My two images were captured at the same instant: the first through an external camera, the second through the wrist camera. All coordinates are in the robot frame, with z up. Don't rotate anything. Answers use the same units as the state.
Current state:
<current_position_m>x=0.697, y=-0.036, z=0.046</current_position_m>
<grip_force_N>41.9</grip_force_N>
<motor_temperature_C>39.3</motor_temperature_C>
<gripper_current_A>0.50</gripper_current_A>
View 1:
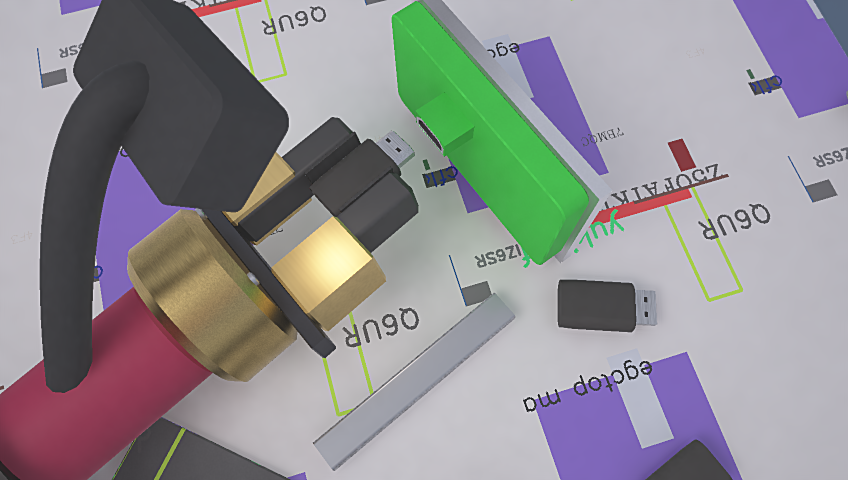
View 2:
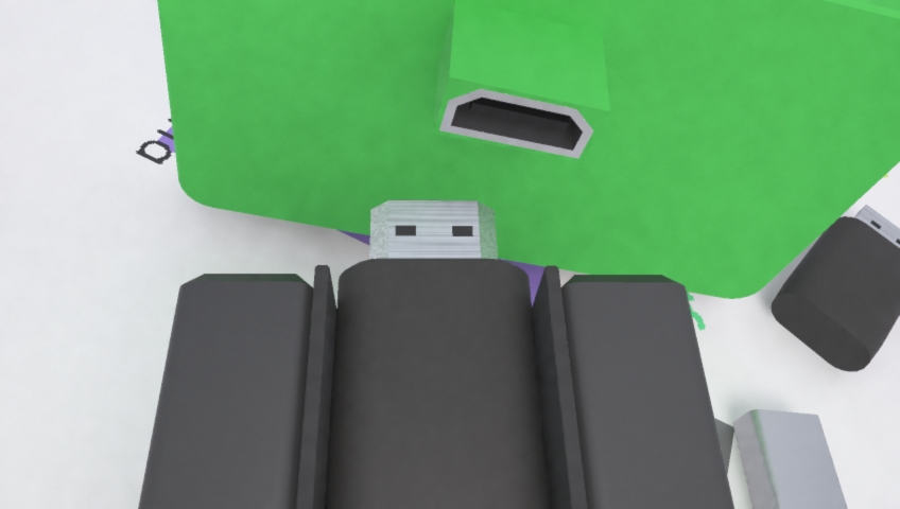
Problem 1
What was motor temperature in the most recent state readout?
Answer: 39.3 C
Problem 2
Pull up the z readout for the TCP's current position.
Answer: 0.046
